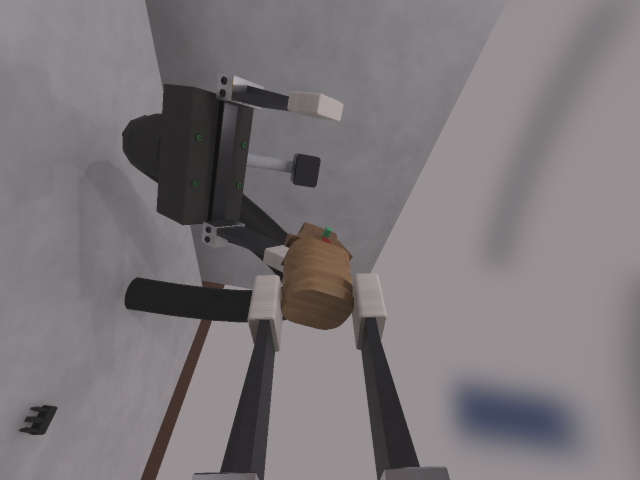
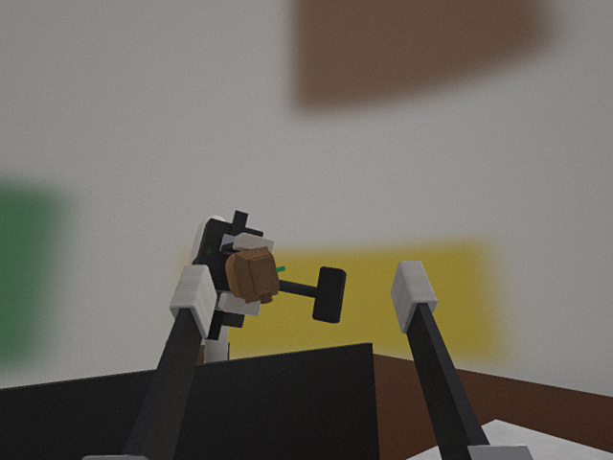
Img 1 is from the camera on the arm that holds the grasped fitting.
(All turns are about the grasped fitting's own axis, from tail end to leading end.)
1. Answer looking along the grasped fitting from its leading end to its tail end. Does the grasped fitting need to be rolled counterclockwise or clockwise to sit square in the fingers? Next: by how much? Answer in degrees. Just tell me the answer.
26° clockwise

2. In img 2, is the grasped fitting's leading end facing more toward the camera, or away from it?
Toward

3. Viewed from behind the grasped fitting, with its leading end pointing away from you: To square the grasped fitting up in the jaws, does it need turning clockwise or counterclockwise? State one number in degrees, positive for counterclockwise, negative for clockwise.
26
